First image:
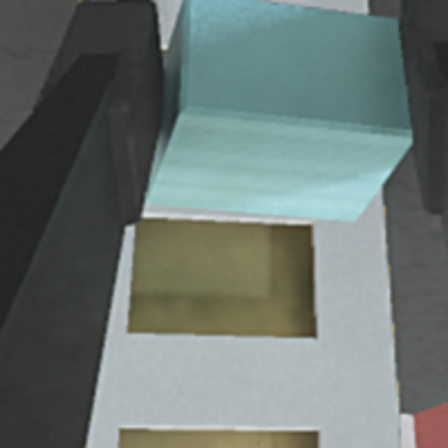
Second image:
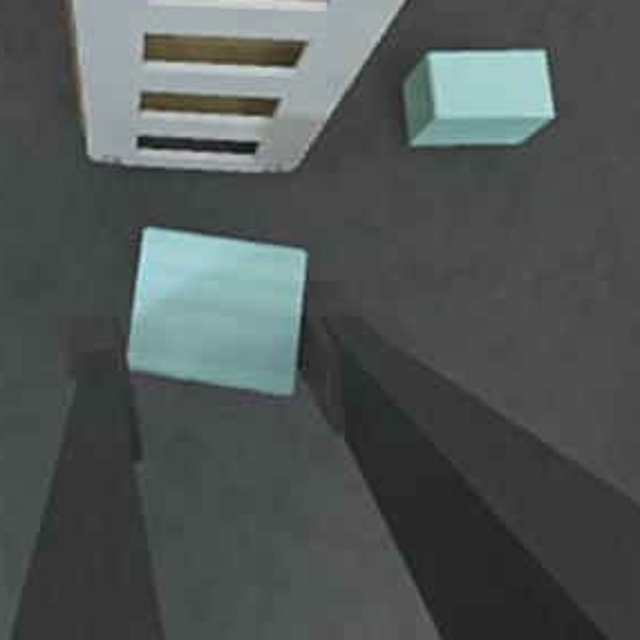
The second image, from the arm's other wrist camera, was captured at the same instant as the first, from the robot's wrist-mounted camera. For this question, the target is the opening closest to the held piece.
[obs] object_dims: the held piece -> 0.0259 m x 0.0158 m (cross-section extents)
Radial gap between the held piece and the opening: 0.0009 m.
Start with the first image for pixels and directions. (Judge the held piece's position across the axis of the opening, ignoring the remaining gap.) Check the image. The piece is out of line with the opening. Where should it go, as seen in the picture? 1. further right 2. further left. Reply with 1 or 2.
1
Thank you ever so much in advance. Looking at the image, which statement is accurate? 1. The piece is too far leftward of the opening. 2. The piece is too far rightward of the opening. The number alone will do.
1
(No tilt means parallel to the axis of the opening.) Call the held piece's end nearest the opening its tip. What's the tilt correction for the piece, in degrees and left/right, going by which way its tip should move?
3° right
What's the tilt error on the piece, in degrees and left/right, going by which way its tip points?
3° left
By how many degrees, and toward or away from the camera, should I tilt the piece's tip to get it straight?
5 degrees, away from the camera.
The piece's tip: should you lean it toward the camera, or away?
away
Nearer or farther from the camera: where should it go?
nearer
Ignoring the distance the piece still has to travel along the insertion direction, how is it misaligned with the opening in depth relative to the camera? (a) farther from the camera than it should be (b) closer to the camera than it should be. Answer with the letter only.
a
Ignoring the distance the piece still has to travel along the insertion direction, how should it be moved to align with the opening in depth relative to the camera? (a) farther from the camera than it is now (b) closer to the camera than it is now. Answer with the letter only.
b
